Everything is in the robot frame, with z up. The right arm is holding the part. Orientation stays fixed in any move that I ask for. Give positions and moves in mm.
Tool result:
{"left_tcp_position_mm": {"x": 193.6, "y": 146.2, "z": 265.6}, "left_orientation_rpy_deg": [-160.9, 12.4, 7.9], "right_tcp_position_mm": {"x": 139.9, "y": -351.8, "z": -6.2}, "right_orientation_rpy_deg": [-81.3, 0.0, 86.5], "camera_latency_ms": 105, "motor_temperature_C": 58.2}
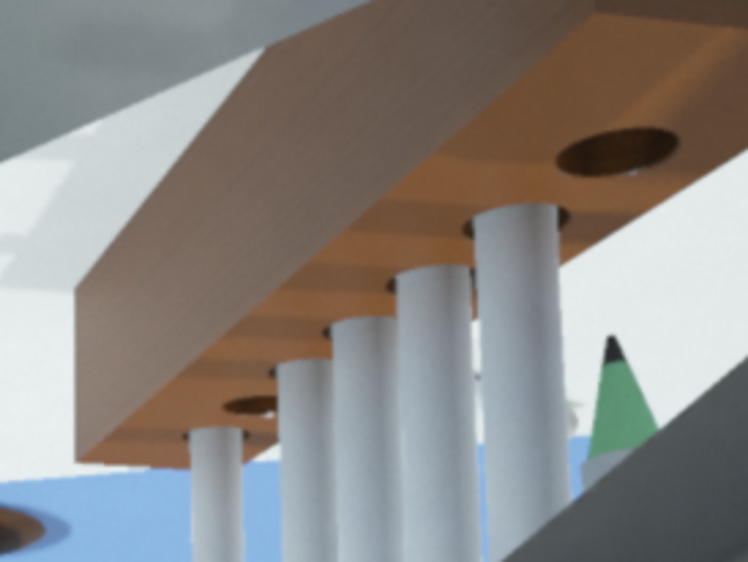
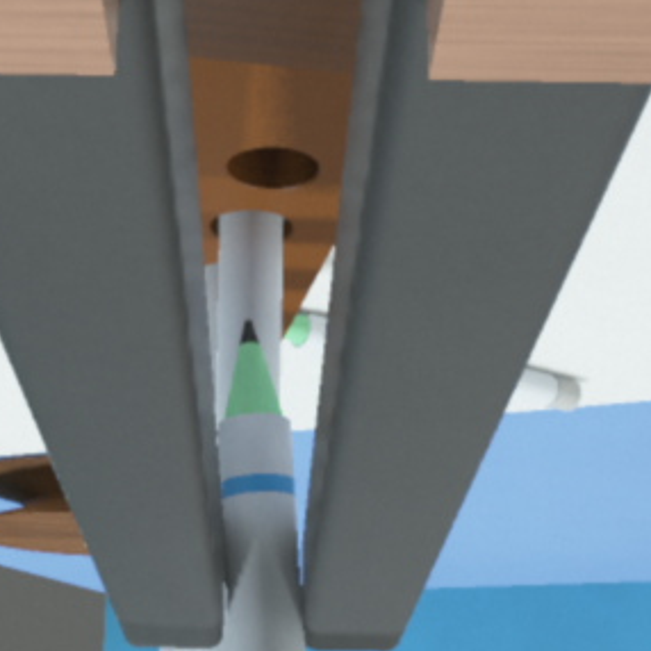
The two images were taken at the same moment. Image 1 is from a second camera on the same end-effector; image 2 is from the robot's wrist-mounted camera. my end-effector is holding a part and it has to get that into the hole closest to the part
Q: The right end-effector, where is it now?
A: {"x": 139.9, "y": -351.8, "z": -6.2}
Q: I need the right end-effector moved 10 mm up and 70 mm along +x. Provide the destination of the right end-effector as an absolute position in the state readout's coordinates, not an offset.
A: {"x": 209.9, "y": -351.8, "z": 3.8}
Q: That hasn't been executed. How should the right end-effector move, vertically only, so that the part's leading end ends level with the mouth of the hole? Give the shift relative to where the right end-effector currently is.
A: {"x": 0.0, "y": 0.0, "z": -17.0}
